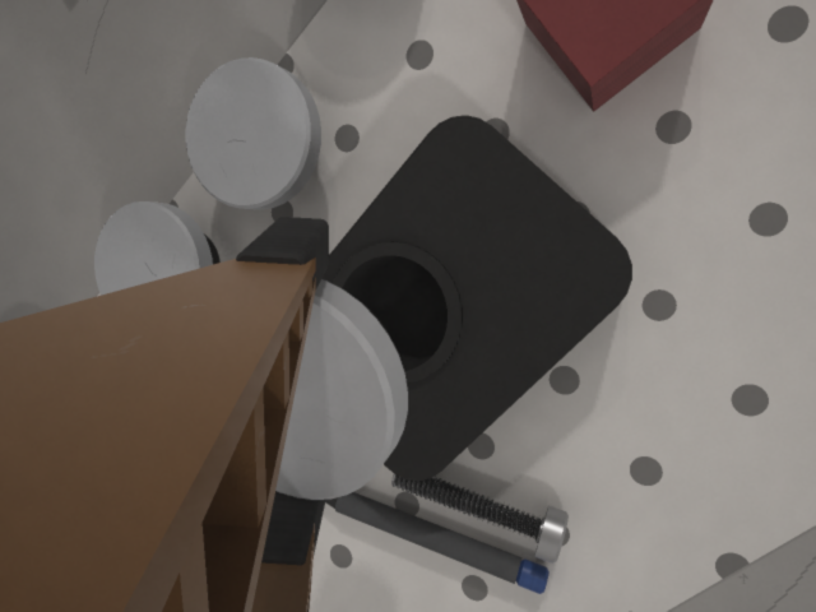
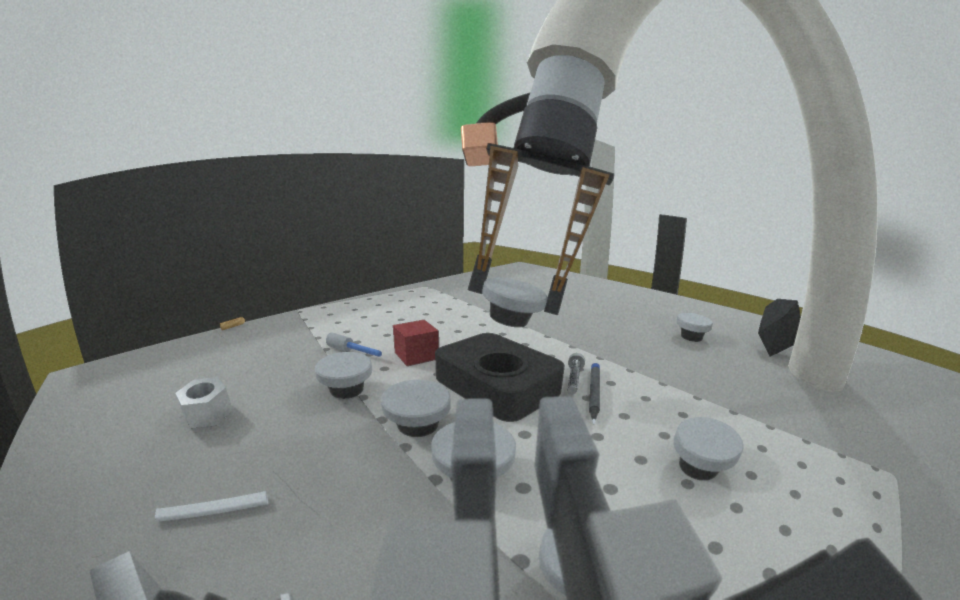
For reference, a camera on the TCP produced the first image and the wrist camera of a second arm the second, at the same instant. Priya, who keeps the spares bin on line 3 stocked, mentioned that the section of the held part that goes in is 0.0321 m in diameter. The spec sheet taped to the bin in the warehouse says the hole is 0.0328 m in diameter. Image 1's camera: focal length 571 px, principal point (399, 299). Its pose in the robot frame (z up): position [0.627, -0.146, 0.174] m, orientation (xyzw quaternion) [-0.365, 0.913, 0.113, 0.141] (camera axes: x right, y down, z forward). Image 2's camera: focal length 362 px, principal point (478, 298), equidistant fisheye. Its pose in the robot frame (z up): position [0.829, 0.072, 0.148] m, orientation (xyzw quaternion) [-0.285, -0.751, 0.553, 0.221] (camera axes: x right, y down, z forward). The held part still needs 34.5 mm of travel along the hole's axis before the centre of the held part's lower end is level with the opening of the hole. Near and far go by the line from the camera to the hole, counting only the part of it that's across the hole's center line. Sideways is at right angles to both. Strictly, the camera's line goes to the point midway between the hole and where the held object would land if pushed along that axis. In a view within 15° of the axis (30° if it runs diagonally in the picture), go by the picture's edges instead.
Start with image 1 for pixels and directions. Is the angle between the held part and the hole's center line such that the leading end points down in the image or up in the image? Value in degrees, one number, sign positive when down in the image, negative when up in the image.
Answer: -9.6

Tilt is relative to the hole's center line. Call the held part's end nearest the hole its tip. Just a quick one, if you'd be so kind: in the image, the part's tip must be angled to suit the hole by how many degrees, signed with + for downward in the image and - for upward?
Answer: +9.6°

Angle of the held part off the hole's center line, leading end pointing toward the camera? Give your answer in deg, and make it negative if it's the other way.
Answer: +6.2

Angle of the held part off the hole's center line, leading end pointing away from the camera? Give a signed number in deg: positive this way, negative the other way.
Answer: -6.2

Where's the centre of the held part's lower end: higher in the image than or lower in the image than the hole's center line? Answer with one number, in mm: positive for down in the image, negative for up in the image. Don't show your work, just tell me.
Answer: +4.0

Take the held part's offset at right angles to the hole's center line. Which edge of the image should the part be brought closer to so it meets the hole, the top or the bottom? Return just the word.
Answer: top
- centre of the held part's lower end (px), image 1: (338, 352)
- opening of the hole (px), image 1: (390, 314)
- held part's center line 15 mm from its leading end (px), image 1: (303, 380)
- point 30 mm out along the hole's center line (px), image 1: (344, 330)
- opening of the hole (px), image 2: (500, 362)
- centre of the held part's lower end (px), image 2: (508, 318)
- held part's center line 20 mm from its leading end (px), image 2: (515, 292)
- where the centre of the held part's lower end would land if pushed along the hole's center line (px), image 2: (506, 362)
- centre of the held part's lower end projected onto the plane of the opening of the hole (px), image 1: (392, 329)

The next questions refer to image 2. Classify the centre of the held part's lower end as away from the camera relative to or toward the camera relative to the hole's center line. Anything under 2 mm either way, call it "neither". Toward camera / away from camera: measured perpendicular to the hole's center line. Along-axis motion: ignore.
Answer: neither

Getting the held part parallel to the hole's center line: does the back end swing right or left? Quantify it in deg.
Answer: left, 11.3 degrees

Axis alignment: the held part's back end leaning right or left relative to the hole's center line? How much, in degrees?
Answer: right, 11.3 degrees
